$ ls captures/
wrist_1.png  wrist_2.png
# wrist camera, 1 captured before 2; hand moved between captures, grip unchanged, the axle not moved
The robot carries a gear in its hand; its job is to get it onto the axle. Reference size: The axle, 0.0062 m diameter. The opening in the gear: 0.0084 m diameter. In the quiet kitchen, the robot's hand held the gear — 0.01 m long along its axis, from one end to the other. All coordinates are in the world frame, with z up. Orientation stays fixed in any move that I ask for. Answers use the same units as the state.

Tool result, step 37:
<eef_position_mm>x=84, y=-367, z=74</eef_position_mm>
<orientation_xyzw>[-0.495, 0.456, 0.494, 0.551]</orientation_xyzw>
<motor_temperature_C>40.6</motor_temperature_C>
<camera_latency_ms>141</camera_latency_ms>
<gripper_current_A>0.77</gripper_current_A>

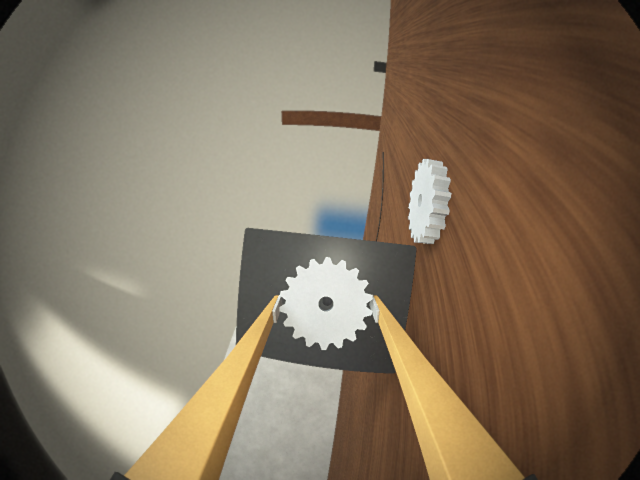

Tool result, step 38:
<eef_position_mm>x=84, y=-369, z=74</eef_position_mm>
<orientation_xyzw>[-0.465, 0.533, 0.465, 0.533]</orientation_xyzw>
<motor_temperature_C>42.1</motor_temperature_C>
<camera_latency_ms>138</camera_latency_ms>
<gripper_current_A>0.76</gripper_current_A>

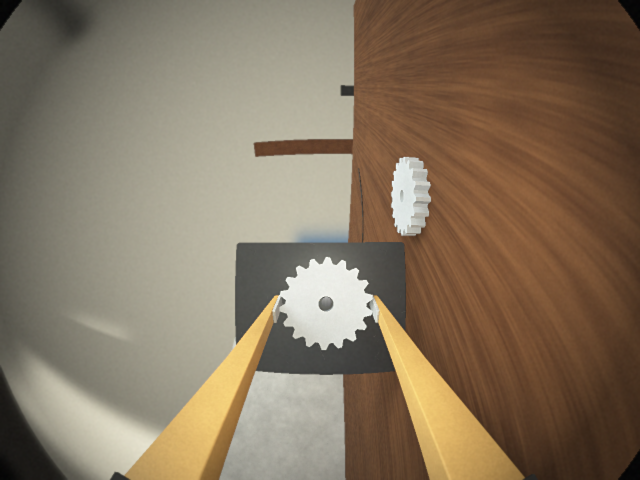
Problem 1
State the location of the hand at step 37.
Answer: x=84, y=-367, z=74

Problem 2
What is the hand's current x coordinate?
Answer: 84 mm
